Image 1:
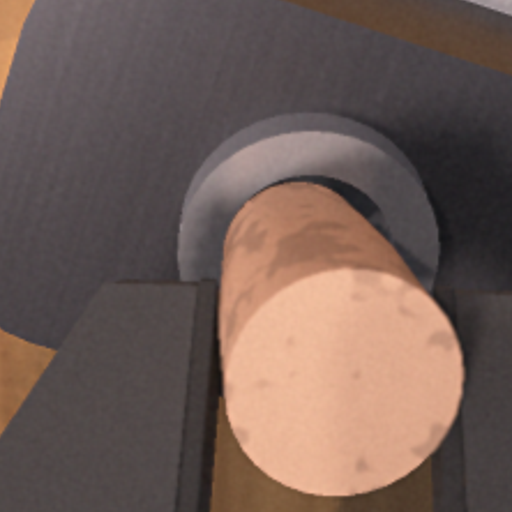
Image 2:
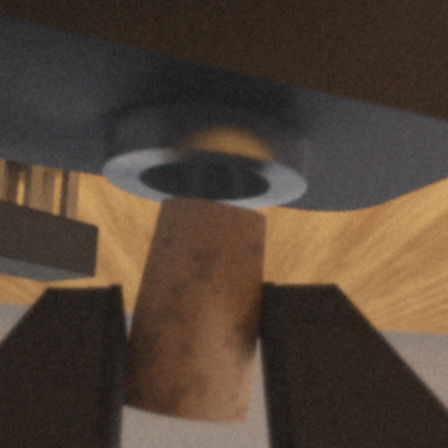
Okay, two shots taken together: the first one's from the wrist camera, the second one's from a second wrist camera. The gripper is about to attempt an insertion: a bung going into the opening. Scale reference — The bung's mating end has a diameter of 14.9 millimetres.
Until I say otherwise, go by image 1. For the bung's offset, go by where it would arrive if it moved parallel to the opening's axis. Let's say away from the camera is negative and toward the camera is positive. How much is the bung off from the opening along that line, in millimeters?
+2 mm

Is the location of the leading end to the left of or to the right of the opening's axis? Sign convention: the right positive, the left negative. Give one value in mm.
-1

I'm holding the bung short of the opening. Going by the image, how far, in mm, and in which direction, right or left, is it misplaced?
1 mm, left

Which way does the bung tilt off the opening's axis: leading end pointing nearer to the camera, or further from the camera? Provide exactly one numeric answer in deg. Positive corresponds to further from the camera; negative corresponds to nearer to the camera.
+6

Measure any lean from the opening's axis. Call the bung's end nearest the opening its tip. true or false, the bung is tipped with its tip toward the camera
false
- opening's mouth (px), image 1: (308, 254)
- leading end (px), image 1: (295, 251)
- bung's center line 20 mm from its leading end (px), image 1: (334, 356)
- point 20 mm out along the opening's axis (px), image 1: (325, 385)
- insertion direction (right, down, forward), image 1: [-0.03, -0.25, 0.97]
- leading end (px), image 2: (214, 209)
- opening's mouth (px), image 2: (204, 183)
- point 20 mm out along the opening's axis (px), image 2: (192, 355)
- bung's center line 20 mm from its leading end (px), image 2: (187, 376)
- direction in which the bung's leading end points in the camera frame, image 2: [0.16, -0.99, -0.05]
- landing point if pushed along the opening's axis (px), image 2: (215, 187)
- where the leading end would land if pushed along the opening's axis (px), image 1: (294, 238)

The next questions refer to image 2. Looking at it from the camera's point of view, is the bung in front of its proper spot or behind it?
behind

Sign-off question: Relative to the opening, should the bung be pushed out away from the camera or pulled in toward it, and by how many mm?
In toward the camera, 2 mm
